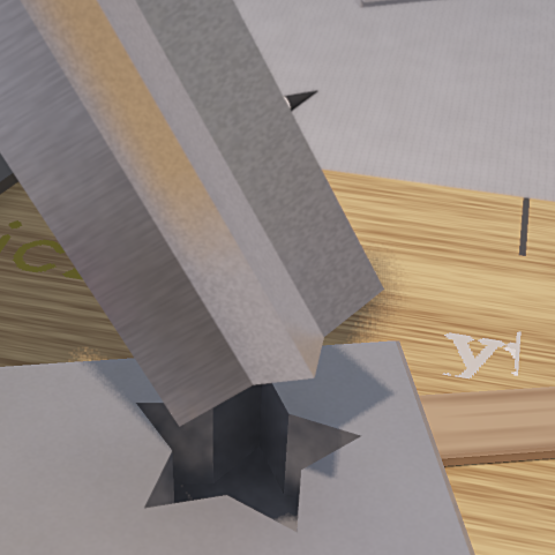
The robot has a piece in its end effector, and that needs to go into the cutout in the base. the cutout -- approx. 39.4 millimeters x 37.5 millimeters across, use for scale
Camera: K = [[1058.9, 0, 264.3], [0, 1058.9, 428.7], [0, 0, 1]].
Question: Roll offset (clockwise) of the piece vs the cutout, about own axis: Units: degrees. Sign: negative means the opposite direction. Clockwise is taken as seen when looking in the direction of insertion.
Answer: 1.4
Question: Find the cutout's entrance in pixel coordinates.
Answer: (240,445)
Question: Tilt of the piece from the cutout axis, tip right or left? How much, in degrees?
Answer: right, 30.6 deg
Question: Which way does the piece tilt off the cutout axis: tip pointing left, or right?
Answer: right
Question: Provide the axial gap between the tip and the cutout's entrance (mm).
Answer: 18.4 mm
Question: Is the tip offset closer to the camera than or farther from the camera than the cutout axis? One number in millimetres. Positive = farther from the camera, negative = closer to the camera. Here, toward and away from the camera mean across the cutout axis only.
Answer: 3.4
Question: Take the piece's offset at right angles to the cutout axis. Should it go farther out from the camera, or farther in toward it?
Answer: Farther in toward the camera, 3.4 mm.
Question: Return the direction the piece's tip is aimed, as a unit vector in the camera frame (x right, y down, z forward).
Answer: [0.48, 0.78, 0.40]
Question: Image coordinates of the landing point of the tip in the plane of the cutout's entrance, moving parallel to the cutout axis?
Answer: (266,431)
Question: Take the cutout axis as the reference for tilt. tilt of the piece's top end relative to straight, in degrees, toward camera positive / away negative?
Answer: -17.5°
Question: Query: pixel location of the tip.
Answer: (270,348)
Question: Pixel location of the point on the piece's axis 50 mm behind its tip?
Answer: (97,55)
